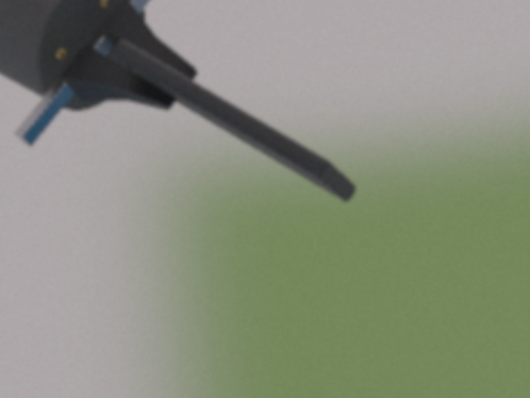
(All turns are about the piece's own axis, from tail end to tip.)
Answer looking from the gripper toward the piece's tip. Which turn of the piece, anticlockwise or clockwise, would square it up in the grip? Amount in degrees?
Anticlockwise, 12°
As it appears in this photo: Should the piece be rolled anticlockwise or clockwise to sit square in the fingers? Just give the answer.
Clockwise
